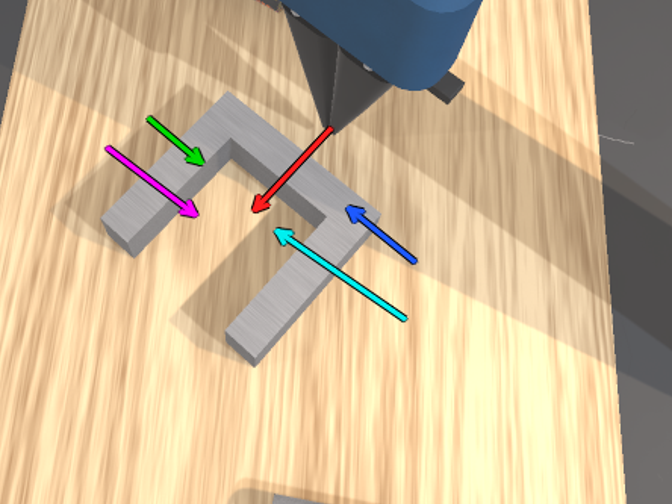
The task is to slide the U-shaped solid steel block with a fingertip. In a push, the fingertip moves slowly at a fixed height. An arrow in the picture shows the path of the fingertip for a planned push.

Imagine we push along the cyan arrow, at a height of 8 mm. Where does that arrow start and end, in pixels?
From (404, 318) to (277, 231)

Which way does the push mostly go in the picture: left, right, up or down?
left

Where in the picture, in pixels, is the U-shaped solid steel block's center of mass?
(253, 211)

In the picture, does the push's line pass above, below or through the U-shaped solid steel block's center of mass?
Through it

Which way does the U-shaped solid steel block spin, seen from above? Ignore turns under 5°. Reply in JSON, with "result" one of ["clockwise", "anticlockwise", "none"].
{"result": "none"}
